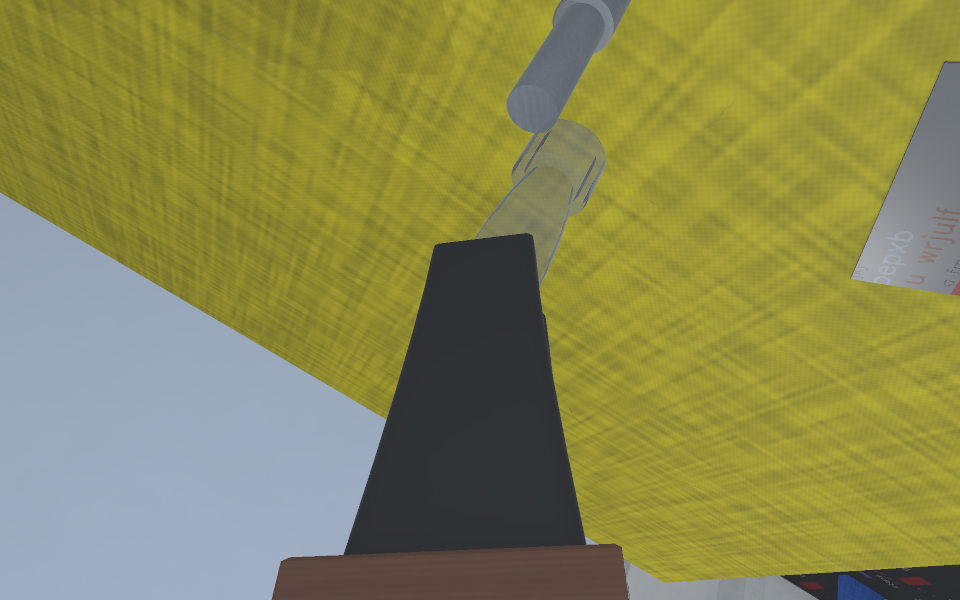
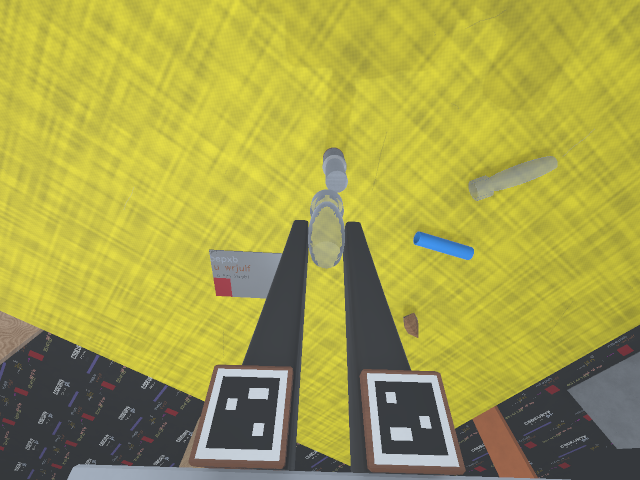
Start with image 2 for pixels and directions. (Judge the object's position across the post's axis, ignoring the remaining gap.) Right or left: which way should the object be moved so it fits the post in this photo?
right

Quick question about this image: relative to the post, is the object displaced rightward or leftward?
It's displaced leftward.

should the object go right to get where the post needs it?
yes

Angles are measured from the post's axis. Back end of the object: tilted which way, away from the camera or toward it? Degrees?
Toward the camera, 2°

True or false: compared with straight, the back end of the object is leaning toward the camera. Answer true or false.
true

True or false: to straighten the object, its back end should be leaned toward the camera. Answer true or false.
false

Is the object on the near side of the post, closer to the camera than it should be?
No

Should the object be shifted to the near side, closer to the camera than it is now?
Yes

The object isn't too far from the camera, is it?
Yes, it is.
